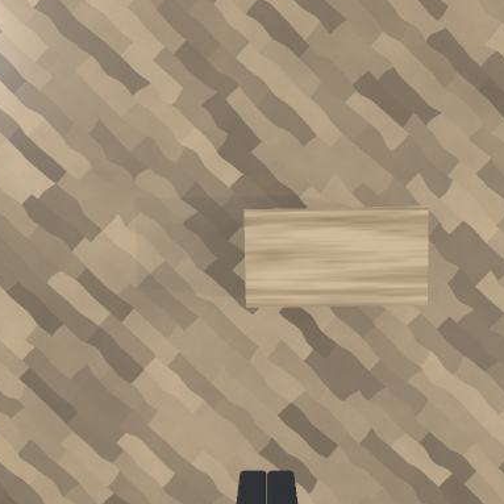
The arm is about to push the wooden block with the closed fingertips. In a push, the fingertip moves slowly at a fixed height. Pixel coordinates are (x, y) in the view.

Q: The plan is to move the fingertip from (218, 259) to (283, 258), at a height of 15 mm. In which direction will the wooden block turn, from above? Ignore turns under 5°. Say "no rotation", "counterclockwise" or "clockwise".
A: no rotation

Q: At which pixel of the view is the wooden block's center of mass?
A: (328, 258)

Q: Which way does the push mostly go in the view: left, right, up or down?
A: right
